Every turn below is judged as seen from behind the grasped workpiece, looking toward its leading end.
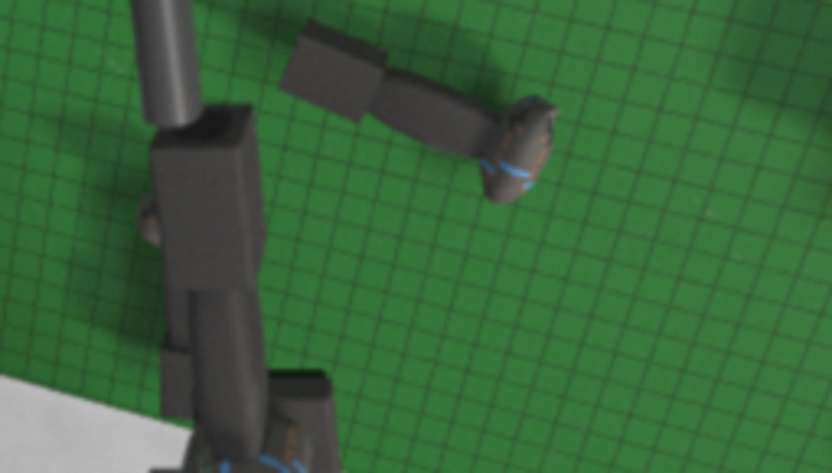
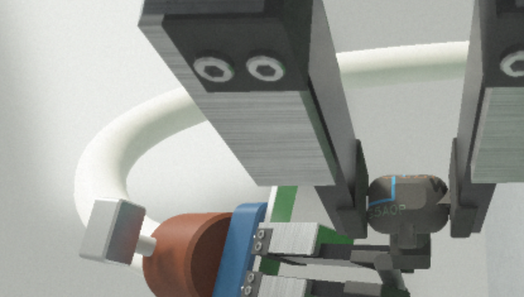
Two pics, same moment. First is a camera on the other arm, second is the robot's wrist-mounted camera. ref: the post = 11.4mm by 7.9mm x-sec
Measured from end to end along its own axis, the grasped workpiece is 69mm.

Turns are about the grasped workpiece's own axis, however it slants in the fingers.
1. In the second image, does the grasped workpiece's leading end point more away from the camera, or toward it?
away
